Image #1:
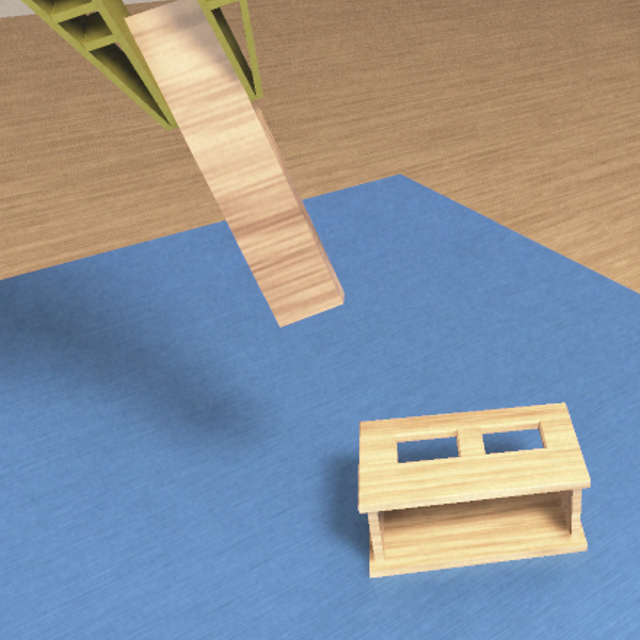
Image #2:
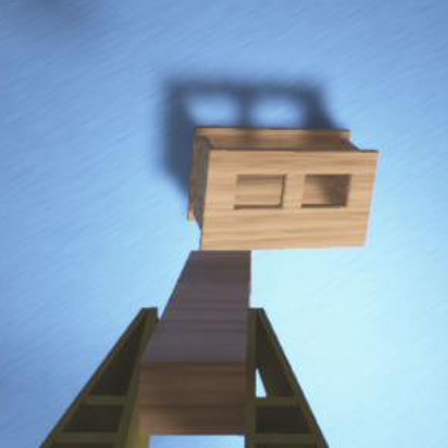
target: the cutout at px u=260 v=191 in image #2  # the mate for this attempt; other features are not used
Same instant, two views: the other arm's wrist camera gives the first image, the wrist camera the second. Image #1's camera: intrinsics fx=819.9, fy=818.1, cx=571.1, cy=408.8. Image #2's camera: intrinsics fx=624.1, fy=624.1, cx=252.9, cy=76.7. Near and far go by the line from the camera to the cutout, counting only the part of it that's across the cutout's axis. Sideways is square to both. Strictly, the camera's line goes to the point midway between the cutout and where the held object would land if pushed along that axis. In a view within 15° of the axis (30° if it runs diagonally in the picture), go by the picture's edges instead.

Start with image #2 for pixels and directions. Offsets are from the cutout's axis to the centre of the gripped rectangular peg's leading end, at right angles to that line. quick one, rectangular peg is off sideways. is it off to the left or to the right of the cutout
to the left

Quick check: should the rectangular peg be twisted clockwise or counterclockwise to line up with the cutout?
clockwise

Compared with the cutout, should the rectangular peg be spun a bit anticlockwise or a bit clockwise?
clockwise

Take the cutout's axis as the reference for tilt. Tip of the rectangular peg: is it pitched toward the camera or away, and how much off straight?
Away, 21°

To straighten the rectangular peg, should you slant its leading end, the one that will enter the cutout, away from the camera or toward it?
toward

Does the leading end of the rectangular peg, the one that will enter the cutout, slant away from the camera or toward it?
away

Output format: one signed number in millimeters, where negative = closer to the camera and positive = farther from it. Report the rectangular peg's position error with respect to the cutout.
-13

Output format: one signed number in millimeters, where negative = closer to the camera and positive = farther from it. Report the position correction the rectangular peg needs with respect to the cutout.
13

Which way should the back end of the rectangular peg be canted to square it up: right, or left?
It should be canted right.
